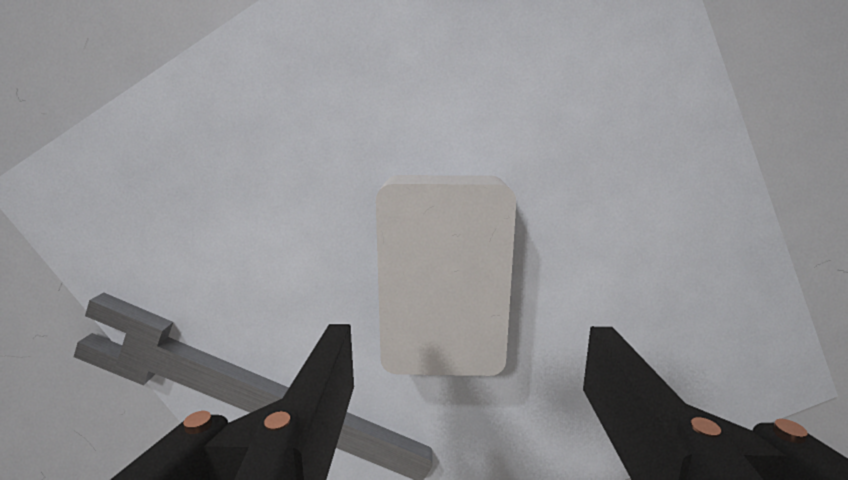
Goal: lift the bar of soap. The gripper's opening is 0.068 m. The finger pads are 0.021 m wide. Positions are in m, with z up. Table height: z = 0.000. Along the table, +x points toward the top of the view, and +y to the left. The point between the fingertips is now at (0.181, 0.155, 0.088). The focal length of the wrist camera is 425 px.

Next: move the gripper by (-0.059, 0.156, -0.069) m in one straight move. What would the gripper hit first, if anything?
Nothing

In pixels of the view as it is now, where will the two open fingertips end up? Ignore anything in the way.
(73, 380) and (207, 382)

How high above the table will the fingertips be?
0.019 m
